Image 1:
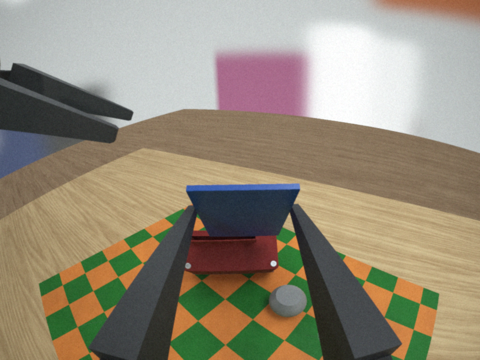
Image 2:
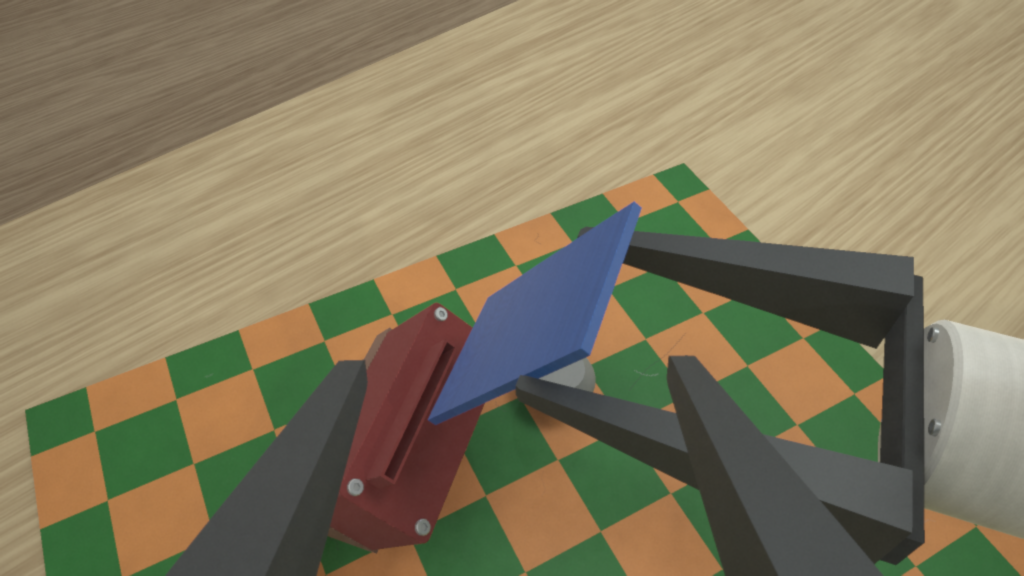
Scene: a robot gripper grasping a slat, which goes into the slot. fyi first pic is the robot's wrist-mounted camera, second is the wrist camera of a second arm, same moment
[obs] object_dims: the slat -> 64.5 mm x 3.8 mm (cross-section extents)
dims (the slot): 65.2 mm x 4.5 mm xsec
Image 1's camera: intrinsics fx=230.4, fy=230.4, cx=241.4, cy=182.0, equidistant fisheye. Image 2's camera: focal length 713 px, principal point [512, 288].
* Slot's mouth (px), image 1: [222, 237]
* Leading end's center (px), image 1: [243, 234]
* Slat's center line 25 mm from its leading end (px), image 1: [243, 226]
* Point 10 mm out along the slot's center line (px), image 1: [222, 235]
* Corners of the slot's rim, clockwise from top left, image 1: [191, 236], [255, 234], [255, 238], [191, 240]
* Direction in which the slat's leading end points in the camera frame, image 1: [0.01, 0.48, 0.88]
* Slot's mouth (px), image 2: [421, 406]
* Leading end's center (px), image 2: [462, 357]
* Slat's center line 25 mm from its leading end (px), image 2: [494, 339]
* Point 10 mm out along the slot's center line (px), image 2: [433, 401]
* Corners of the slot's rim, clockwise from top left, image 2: [446, 341], [454, 347], [393, 480], [384, 474]
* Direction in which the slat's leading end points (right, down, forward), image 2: [-0.55, 0.36, 0.76]
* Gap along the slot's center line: 16.1 mm
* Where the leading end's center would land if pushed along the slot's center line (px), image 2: [443, 367]
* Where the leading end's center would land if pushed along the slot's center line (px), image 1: [244, 238]

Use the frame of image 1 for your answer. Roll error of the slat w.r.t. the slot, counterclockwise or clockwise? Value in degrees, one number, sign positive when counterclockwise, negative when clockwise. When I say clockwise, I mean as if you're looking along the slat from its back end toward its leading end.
-2

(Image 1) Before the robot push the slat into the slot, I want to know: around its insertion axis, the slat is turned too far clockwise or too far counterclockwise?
Too far clockwise

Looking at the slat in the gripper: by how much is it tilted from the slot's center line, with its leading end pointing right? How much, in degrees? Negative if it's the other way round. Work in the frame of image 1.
0

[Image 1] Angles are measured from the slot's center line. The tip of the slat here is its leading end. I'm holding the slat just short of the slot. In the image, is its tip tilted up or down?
Down

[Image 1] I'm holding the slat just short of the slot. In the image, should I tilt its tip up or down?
Up

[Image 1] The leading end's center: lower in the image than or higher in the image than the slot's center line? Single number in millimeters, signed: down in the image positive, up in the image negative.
0.4

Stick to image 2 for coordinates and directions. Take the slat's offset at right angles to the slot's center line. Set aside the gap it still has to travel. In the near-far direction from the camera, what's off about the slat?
It's too far from the camera.

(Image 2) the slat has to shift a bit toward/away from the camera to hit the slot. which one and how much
toward, 17.7 mm
